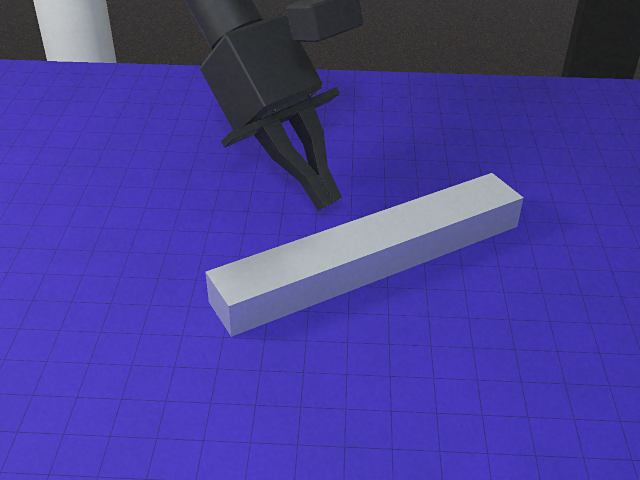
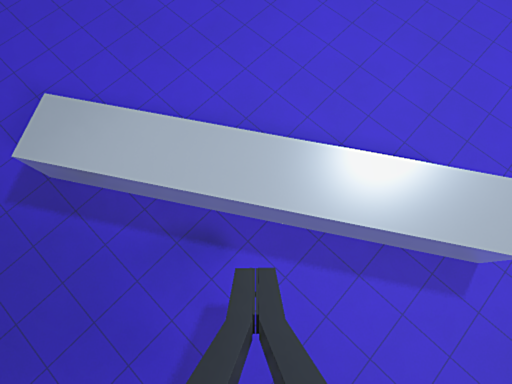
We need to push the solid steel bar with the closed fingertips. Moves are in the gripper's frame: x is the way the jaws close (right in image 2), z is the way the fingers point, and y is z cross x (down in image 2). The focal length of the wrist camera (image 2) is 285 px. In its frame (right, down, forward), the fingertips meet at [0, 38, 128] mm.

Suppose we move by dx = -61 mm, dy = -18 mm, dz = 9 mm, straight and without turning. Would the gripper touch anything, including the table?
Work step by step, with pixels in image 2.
Path of the gripper's tip: [255, 277] to [117, 234]
Height above the table: 22 mm to 29 mm
Nothing is in the way.
Answer: No
